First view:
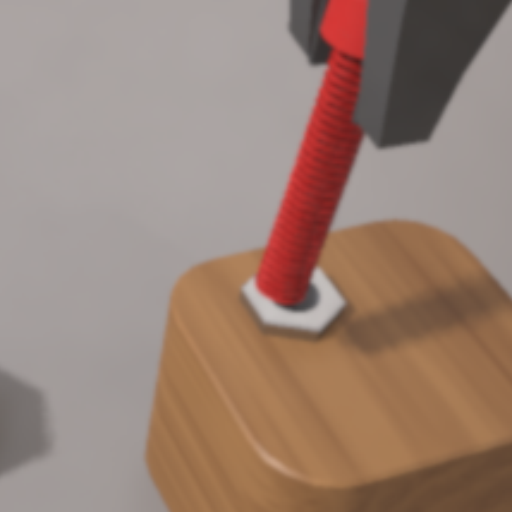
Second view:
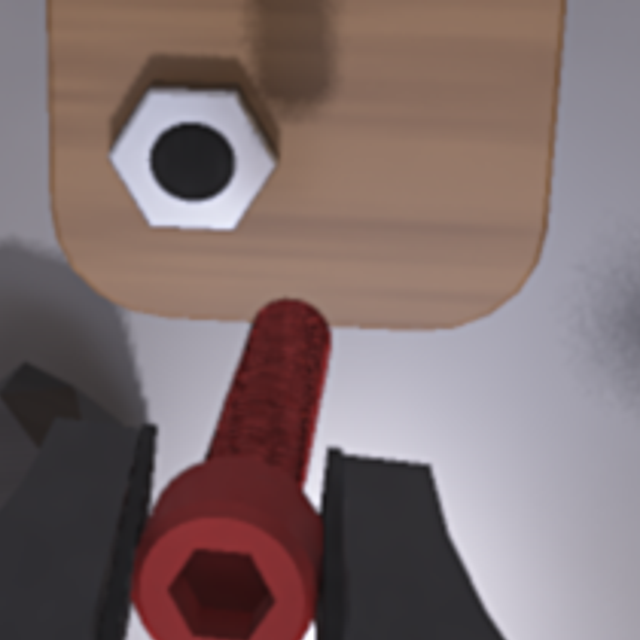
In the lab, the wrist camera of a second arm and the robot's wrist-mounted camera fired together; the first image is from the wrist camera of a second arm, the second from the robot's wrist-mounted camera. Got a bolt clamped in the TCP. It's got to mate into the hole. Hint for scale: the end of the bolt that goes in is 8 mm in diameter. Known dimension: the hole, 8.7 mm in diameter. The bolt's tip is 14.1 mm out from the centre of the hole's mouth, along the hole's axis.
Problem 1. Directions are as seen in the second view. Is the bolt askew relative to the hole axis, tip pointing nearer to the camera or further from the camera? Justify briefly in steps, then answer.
If it were straight, the bolt would be seen about 29° from end-on
It's seen about 21° from end-on
Its rear end leans 29 - 21 = 8° nearer to the camera, so its tip points further from the camera
=> further
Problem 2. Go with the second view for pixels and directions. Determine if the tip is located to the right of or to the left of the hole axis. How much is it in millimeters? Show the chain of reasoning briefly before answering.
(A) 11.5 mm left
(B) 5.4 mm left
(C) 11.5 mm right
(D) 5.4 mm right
Tip at (291, 337), hole at (192, 162)
Gap along the axis ≈ 14.1 mm
Pushed straight in, it lands at (295, 268)
Its miss has a component of 116.1 px to the right
Scale that way ≈ 10.06 px/mm
Offset = 116.1 / 10.06 = 11.5 mm
=> C
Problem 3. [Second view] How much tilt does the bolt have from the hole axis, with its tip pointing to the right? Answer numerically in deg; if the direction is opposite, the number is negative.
5
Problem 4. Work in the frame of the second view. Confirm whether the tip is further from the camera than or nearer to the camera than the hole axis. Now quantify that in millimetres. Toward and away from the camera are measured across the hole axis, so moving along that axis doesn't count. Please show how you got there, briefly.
The second view: tip at (291, 337), hole at (192, 162)
The first view: tip at (279, 288), hole at (293, 293)
Let g be the gap along the axis, d the offset away from the second view's camera, and s the offset to the right in the second view
s ≈ 11.5 mm
In the second view it looks 13.8 mm out along the axis: 0.4 g + 0.91 d - 0.08 s = 13.8
In the first view it looks 0.2 mm out along the axis: 0.73 g - 0.36 d - 0.57 s = 0.2
Solving: g = 14.2 mm, d = 10.0 mm
=> 10.0 mm further
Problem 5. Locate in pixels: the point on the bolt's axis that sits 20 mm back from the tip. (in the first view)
(319, 176)
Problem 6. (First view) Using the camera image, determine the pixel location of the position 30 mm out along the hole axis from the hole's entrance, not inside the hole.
(331, 148)
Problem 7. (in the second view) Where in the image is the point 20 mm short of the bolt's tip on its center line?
(268, 421)
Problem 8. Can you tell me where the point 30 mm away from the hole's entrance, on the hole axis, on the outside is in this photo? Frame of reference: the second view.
(161, 305)
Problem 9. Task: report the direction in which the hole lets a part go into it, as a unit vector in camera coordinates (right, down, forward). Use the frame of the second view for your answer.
[0.11, -0.32, 0.94]
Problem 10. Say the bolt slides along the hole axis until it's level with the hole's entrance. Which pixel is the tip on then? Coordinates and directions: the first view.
(263, 353)
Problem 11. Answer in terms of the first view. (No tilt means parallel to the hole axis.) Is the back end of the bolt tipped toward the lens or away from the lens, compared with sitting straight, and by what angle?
Away from the lens, 8°
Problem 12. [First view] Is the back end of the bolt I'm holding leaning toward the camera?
No.
